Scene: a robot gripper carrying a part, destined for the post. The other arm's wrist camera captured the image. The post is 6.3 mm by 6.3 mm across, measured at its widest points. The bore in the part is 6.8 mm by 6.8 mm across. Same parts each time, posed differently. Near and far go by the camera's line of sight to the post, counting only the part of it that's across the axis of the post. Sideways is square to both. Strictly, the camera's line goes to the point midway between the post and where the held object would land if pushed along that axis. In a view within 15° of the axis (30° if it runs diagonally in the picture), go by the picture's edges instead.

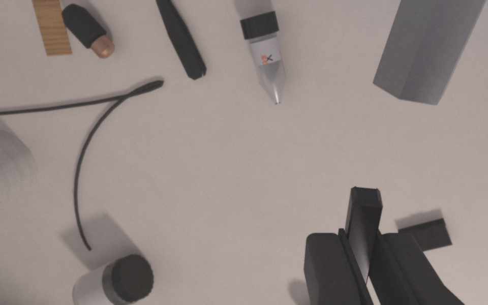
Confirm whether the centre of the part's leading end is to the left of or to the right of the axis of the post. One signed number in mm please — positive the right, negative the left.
+3.9
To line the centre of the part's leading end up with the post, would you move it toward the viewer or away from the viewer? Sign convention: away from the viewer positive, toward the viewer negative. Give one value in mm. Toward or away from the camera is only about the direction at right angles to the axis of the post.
-8.2
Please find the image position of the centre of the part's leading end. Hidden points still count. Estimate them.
(407, 90)
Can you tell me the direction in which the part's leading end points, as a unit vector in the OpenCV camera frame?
[-0.14, 0.84, 0.53]

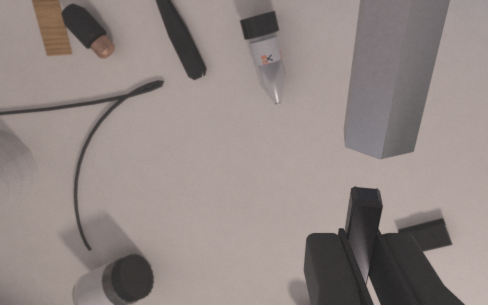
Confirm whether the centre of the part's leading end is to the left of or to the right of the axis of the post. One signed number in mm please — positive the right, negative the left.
0.0
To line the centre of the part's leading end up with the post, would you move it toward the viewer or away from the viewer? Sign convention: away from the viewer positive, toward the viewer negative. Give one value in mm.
0.0
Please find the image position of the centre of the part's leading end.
(376, 141)
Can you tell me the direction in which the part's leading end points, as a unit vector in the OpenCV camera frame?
[0.02, 0.86, 0.51]

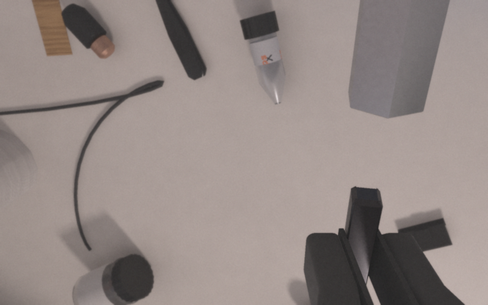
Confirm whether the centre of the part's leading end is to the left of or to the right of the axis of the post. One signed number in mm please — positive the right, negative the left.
0.0
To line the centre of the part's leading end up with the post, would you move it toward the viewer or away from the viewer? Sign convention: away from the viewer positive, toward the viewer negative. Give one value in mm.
0.0
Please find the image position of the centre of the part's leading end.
(383, 102)
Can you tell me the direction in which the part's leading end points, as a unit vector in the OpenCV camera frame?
[0.02, 0.86, 0.51]

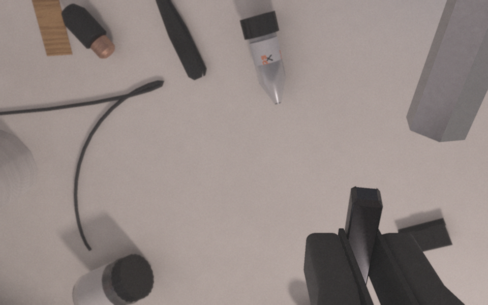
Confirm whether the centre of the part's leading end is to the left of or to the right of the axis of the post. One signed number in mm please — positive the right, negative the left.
+11.0
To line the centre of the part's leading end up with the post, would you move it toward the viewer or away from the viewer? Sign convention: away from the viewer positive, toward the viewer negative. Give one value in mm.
-25.3
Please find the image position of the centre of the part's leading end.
(433, 128)
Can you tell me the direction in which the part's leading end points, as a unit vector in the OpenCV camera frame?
[-0.09, 0.84, 0.53]

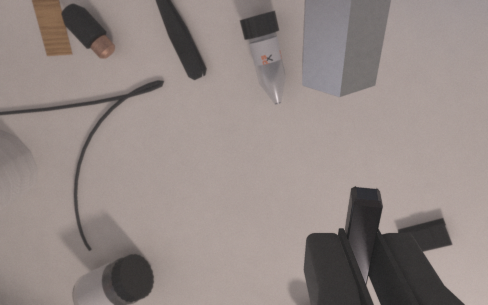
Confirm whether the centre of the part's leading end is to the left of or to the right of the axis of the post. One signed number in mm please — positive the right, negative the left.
-9.0
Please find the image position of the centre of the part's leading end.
(336, 76)
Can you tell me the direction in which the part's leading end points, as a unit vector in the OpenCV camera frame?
[0.07, 0.74, 0.67]

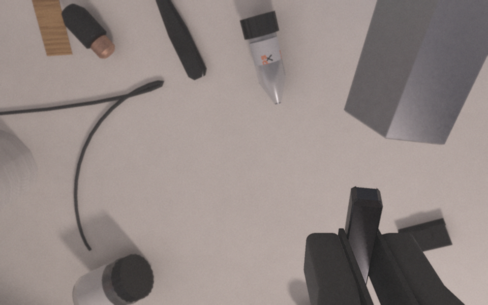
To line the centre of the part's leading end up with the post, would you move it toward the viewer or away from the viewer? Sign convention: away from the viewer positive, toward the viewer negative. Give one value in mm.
+22.2
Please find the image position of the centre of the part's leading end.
(396, 118)
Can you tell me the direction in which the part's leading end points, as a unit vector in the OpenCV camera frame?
[-0.13, 0.83, 0.54]

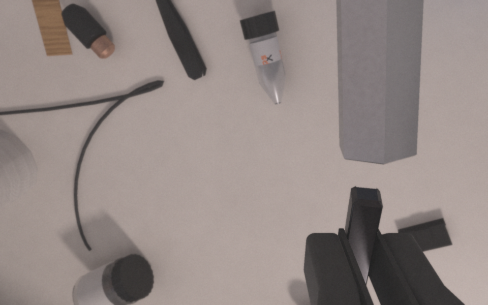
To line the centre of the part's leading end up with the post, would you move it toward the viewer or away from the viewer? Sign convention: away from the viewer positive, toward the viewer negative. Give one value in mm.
+4.5
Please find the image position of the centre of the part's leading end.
(375, 151)
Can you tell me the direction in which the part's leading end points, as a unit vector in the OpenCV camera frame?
[0.10, 0.94, 0.32]

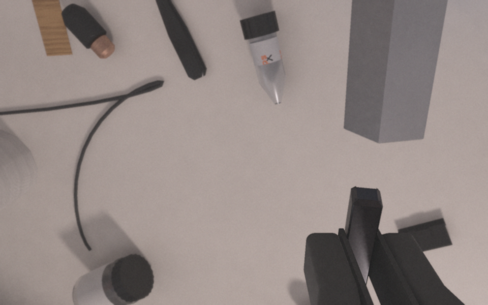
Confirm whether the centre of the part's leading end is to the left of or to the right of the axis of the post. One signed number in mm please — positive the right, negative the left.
+1.0
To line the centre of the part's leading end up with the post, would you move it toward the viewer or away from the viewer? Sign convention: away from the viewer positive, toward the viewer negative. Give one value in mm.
+7.8
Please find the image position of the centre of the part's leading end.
(385, 126)
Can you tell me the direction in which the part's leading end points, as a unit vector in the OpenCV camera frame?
[0.06, 0.88, 0.48]
